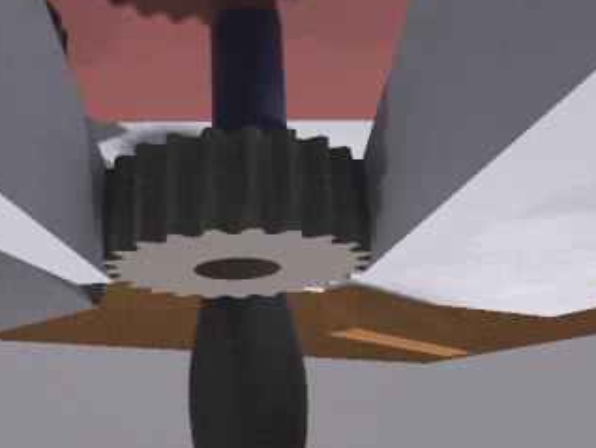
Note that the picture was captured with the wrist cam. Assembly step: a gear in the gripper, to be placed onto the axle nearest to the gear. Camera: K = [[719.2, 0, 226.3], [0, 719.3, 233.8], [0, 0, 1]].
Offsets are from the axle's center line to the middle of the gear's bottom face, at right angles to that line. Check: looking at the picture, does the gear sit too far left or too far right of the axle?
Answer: Too far left
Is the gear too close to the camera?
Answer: Yes.
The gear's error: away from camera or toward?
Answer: Toward the camera.
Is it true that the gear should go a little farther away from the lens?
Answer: Yes
